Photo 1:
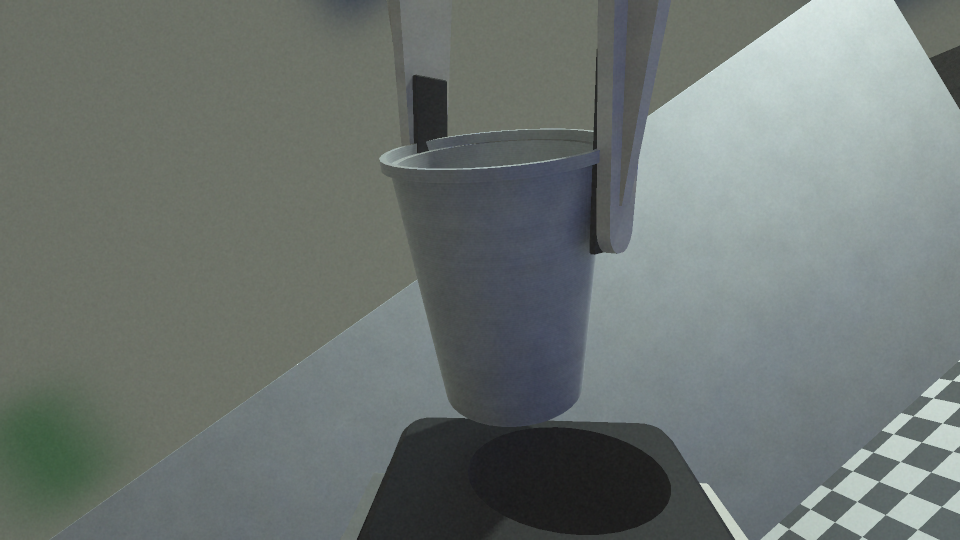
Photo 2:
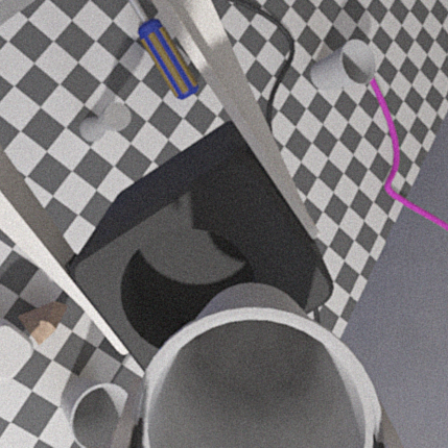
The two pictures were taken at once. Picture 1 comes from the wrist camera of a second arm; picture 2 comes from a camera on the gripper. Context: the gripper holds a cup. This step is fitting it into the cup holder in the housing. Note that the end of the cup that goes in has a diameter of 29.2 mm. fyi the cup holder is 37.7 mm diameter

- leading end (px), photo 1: (513, 384)
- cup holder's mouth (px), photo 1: (566, 471)
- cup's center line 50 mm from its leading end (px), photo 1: (496, 150)
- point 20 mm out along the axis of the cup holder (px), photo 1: (570, 371)
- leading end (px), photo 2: (252, 339)
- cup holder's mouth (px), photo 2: (189, 294)
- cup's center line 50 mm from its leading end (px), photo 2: (255, 430)
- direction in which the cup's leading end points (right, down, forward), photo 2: [0.06, -0.01, 1.00]
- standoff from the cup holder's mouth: 1.12 cm
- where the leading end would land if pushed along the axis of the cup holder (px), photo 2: (250, 318)
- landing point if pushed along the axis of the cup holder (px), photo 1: (512, 433)
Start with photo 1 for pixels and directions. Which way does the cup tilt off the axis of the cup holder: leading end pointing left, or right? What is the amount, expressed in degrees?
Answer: right, 4°
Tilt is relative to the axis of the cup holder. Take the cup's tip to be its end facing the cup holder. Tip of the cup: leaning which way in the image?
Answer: Right
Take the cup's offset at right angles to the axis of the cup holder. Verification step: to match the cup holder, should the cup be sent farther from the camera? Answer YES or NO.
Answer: NO
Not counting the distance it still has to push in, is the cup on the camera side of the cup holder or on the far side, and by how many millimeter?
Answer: On the far side, 14.6 mm.
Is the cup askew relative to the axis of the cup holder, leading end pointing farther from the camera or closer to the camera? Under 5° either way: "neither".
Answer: farther
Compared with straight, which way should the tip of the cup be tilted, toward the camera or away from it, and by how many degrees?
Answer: Toward the camera, 12°
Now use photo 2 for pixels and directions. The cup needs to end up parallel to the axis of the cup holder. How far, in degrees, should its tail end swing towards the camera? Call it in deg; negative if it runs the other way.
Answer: -12
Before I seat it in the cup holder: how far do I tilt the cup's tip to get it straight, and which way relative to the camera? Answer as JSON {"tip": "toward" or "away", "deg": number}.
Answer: {"tip": "toward", "deg": 12}
